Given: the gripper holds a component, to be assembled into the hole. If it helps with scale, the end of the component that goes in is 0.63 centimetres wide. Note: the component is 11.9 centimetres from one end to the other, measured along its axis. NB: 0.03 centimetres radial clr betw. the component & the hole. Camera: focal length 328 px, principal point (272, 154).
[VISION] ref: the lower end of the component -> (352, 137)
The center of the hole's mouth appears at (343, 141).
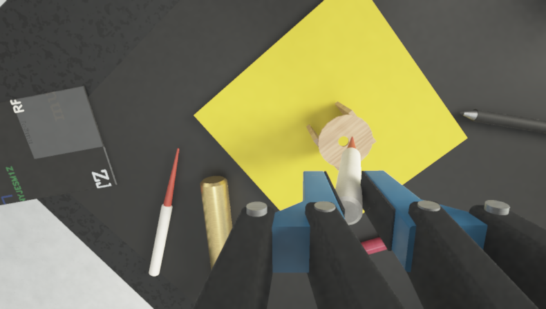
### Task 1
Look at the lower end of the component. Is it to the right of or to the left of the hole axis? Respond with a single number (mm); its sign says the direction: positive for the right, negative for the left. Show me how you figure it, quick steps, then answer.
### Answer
Tip at (352, 137), hole at (343, 141)
Gap along the axis ≈ 2.8 mm
Pushed straight in, it lands at (351, 136)
Its miss has a component of 7.4 px to the right
Scale that way ≈ 1.59 px/mm
Offset = 7.4 / 1.59 = 4.7 mm
Answer: 4.7

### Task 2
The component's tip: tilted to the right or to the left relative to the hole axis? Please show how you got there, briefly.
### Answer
Tip at (352, 137)
50 mm back along its center line: (350, 155)
If it were straight, that would be at (376, 160)
The difference has a component of 25.2 px to the left
At about 2.1 px/mm, that's 25.2 / 2.1 = 12.0 mm
Its tail end leans asin(12.0 / 50) = 14° that way, so its tip points to the right
Answer: right

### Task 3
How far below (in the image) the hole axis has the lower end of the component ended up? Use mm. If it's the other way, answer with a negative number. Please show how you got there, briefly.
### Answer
Tip at (352, 137), hole at (343, 141)
Gap along the axis ≈ 2.8 mm
Pushed straight in, it lands at (351, 136)
Its miss has a component of 4.9 px toward the top of the picture
Scale that way ≈ 1.55 px/mm
Offset = 4.9 / 1.55 = 3.2 mm
Answer: -3.2

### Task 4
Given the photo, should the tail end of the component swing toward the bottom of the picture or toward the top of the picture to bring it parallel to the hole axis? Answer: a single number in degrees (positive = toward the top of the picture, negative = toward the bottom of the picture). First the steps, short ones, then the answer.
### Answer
Tip at (352, 137)
50 mm back along its center line: (350, 155)
If it were straight, that would be at (376, 160)
The difference has a component of 4.2 px toward the top of the picture
At about 2.02 px/mm, that's 4.2 / 2.02 = 2.1 mm
Its tail end leans asin(2.1 / 50) = 2° that way, so its tip points toward the bottom of the picture
Answer: -2

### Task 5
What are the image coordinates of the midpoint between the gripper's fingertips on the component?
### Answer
(342, 187)

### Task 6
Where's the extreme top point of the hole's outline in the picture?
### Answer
(343, 136)

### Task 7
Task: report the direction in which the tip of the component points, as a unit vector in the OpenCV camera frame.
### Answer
[0.24, -0.22, 0.94]

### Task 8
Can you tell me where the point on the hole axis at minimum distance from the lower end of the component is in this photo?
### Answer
(344, 142)
